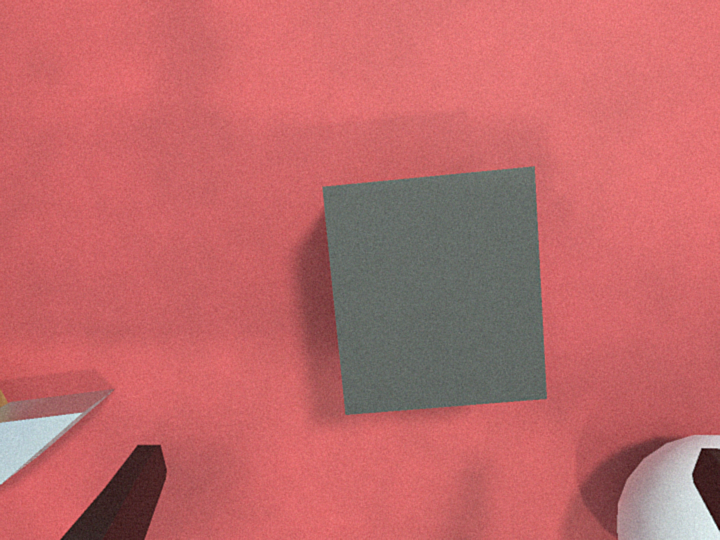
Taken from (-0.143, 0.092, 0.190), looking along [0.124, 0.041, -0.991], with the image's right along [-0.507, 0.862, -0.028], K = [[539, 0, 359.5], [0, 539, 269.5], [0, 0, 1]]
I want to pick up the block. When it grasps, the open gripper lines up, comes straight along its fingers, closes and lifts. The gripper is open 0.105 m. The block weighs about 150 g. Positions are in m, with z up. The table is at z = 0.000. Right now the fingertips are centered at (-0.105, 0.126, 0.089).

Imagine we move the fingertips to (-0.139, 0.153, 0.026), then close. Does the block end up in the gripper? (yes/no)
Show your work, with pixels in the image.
Open fingertips: (370, 314) and (714, 313)
Their height above the table: 0.026 m
Way in: a finger hits the block at (370, 381).
Answer: no
